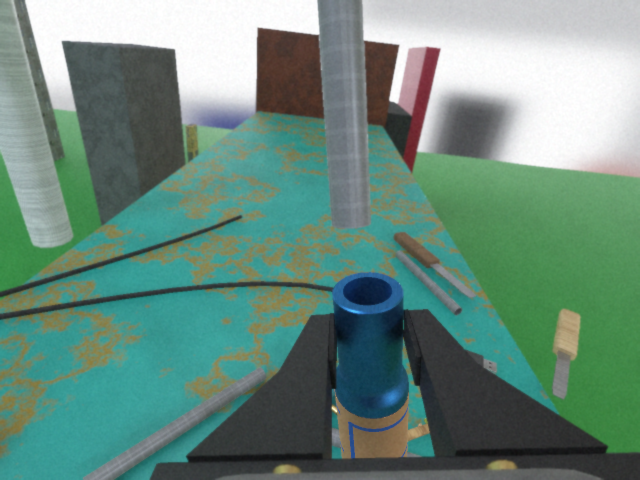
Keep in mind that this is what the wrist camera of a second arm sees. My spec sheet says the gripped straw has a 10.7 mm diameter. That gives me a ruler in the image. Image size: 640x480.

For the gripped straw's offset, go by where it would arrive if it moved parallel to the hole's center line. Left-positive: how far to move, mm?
-3.6 mm

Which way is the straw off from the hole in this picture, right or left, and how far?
Left, 3.6 mm

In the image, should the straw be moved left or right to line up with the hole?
Right

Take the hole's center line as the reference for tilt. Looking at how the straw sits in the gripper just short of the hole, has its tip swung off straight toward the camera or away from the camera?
Its tip has swung 12° toward the camera.

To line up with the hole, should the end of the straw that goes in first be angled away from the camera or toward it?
away

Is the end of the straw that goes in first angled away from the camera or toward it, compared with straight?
toward

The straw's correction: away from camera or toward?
Toward the camera.
